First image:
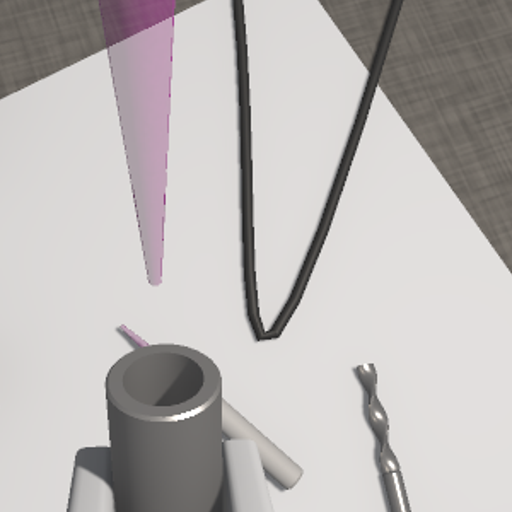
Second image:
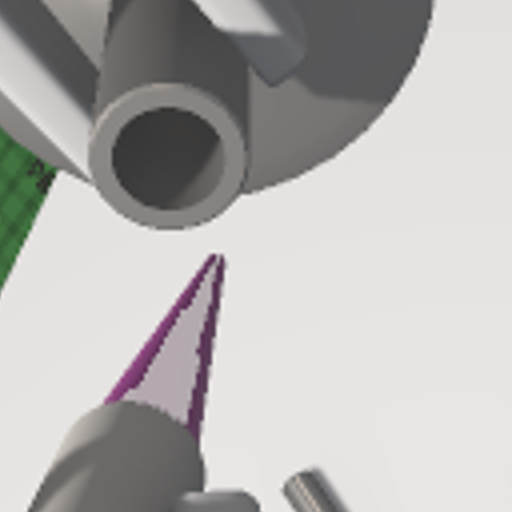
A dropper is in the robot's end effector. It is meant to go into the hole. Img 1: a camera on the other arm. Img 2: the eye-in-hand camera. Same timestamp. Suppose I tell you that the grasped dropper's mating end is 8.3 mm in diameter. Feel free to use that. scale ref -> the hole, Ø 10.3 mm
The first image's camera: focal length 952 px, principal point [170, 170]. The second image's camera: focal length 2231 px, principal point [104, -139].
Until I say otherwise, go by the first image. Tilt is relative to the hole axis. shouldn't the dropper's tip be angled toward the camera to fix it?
yes
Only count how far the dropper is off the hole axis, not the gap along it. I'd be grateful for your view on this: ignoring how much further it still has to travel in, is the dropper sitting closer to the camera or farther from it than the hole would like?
farther
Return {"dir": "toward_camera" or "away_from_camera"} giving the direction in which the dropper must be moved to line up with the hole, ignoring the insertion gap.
{"dir": "toward_camera"}
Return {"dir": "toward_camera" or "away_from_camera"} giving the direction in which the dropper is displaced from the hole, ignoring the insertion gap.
{"dir": "away_from_camera"}
